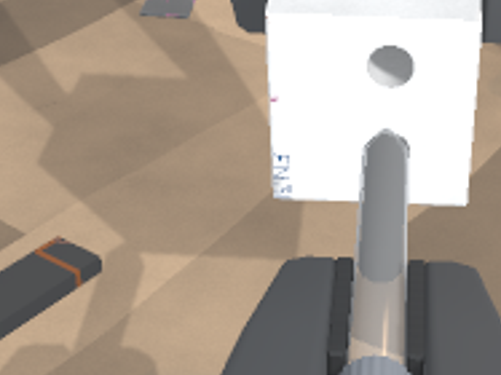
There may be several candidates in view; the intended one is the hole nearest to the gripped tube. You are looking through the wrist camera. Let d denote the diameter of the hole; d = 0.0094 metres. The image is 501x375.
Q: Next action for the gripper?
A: It's lined up and straight, so push it straight in.
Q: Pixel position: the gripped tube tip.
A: (386,132)
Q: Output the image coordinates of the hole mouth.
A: (390,66)
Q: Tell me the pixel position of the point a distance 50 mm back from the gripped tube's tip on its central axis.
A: (378,311)
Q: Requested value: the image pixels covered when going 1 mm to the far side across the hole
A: 4.5
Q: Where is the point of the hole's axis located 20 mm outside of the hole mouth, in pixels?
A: (387,118)
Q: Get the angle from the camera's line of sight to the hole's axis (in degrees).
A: 28 degrees
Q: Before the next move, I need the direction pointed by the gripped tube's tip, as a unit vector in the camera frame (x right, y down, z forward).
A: [0.01, -0.61, 0.79]
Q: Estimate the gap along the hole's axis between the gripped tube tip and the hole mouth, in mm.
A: 25 mm
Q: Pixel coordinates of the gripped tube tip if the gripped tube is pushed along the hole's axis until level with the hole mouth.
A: (389,68)
